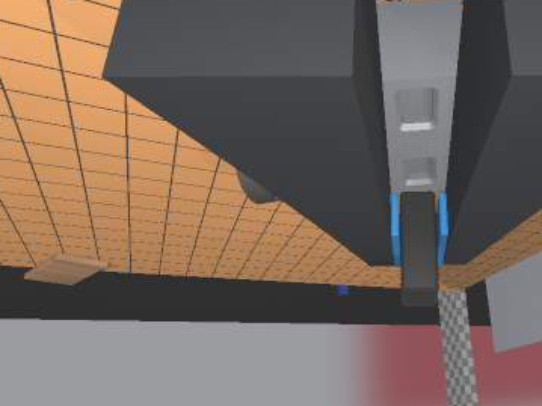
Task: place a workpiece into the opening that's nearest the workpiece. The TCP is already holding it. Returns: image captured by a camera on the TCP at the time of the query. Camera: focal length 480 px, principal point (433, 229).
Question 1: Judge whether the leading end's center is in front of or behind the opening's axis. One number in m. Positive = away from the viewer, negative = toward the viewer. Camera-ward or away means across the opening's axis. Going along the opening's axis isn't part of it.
-0.0094
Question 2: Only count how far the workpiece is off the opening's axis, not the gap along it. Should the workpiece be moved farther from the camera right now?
Yes
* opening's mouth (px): (417, 110)
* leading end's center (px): (417, 204)
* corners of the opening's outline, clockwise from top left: (399, 93), (433, 90), (432, 126), (402, 128)
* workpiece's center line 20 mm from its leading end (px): (418, 263)
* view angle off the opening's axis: 54°
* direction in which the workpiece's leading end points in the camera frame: [-0.04, -0.93, 0.37]
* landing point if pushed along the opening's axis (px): (408, 95)
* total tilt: 3°
